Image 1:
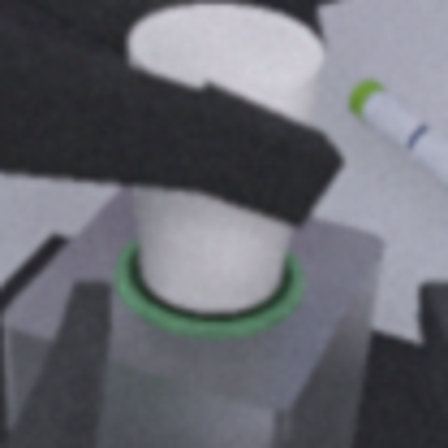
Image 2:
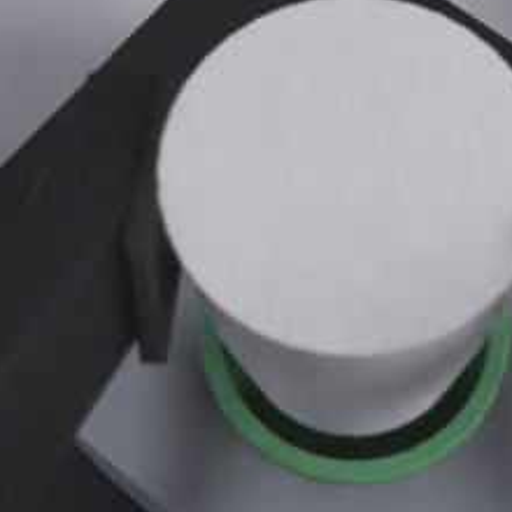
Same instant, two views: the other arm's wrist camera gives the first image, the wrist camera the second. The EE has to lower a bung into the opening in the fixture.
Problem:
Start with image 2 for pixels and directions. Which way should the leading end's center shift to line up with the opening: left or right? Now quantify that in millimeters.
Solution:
0.2 mm right
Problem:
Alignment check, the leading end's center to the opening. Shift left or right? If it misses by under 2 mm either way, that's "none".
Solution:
none
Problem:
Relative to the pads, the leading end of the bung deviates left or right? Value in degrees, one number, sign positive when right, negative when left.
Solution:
0
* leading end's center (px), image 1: [210, 269]
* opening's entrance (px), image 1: [210, 270]
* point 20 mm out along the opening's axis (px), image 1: [216, 177]
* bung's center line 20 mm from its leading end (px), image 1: [217, 176]
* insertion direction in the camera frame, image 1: [-0.06, 0.80, 0.60]
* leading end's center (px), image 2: [353, 321]
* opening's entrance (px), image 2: [355, 323]
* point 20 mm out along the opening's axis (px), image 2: [355, 265]
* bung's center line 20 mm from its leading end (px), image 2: [353, 263]
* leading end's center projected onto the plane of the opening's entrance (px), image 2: [353, 322]
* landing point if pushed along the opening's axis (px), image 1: [210, 270]
